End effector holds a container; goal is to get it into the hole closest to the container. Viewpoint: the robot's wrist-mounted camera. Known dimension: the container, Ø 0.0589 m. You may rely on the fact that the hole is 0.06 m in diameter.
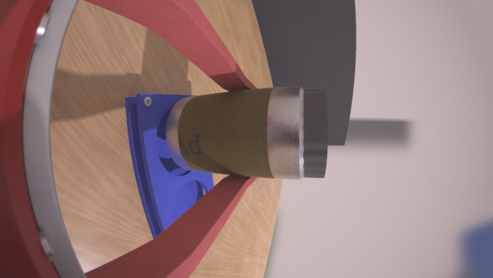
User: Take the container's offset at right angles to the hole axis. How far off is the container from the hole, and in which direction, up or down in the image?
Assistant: 5.7 mm up

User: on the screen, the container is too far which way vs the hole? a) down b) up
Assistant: b
